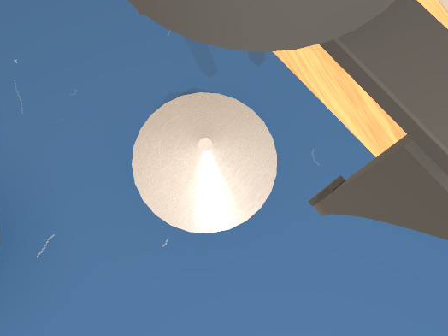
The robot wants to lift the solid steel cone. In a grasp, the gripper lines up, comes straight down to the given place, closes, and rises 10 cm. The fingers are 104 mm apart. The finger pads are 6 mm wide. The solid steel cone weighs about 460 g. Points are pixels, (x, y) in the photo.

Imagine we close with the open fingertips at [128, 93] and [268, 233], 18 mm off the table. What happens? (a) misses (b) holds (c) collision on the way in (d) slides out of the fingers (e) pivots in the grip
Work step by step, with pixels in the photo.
Way in: clear.
The fingers overlap it by 13 mm from their tips.
They meet a corner or a slope.
That's too steep for friction to hold.
Answer: d
